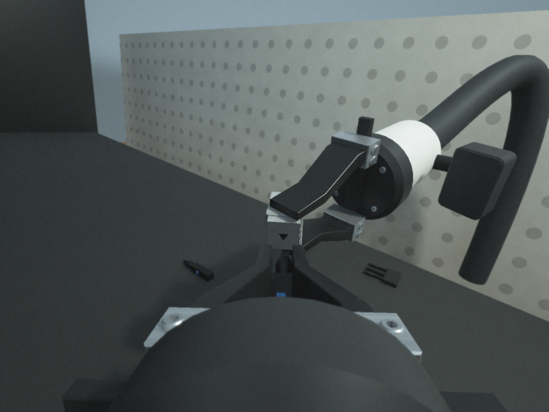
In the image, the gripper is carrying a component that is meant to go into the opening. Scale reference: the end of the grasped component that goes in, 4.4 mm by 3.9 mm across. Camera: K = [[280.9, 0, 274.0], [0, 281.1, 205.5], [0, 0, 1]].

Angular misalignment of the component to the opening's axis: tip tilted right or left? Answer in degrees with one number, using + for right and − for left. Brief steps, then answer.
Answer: Tip at x=285, y=252
30 mm back along its center line: x=281, y=294
If it were straight, that would be at x=279, y=294
The difference has a component of 2.1 px right
At about 2.11 px/mm, that's 2.1 / 2.11 = 1.0 mm
Its rear end leans asin(1.0 / 30) = 2° that way, so its tip points left
So: -2
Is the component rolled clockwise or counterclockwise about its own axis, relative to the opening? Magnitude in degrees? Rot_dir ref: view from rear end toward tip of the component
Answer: Hard to tell from this view: probably between 4° clockwise and 36° counterclockwise. A closer look or another angle would help.
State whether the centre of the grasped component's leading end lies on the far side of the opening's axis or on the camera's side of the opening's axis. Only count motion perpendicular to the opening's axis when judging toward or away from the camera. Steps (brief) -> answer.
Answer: Tip at x=285, y=252, opening at x=283, y=236
Gap along the axis ≈ 12.4 mm
Pushed straight in, it lands at x=287, y=239
Its miss has a component of 2.2 px away from the camera
Scale that way ≈ 1.32 px/mm
Offset = 2.2 / 1.32 = 1.7 mm
So: Far side
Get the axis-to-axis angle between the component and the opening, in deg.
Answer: 2
